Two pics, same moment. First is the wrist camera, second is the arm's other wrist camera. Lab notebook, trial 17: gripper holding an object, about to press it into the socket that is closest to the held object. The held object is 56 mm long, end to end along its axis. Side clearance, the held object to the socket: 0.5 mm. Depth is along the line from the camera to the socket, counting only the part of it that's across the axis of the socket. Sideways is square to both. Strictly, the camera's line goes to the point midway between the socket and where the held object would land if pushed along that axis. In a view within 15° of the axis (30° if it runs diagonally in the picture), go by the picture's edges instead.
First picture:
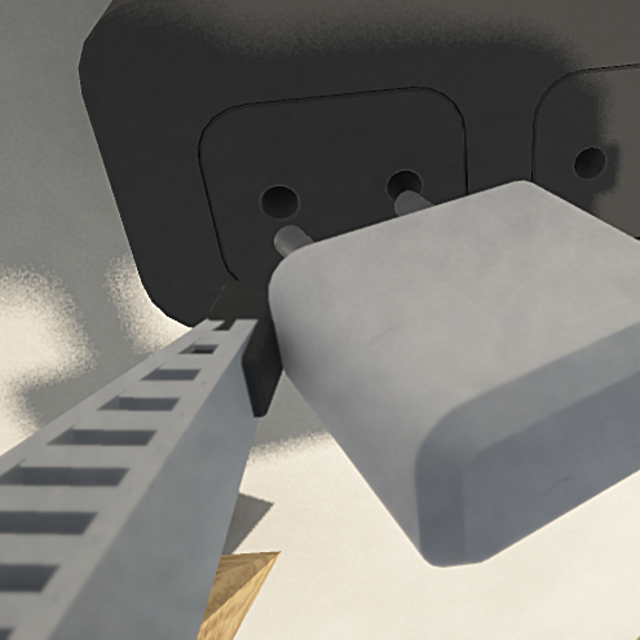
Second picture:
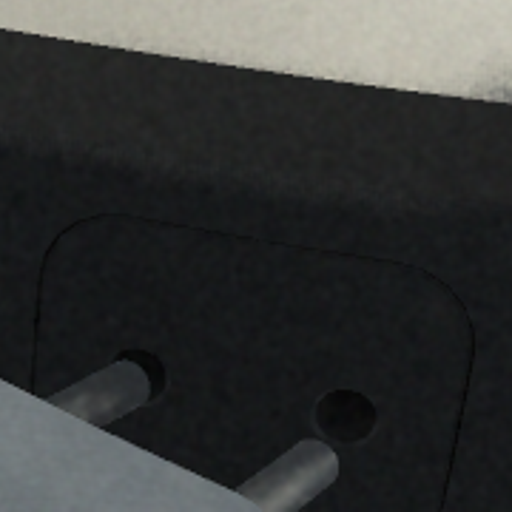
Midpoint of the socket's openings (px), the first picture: [343, 195]
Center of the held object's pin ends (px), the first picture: [348, 220]
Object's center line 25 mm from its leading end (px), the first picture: [439, 295]
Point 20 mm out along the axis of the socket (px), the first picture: [358, 261]
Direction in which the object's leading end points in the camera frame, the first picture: [-0.56, -0.44, 0.70]
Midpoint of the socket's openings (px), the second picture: [239, 398]
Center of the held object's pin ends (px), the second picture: [222, 420]
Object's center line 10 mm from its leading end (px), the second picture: [150, 466]
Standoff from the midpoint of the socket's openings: 6.1 mm
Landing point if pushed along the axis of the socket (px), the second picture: [240, 388]
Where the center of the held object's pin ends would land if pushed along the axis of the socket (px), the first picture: [344, 201]
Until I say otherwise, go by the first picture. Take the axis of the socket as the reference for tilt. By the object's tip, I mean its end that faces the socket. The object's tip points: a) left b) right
a
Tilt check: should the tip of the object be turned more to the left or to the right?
right
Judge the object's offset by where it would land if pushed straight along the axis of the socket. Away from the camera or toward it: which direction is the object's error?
Away from the camera.
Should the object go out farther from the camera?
No
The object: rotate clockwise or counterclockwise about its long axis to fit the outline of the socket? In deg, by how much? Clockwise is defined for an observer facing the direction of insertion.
1° counterclockwise
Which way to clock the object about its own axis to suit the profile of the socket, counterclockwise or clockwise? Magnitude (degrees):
1° counterclockwise
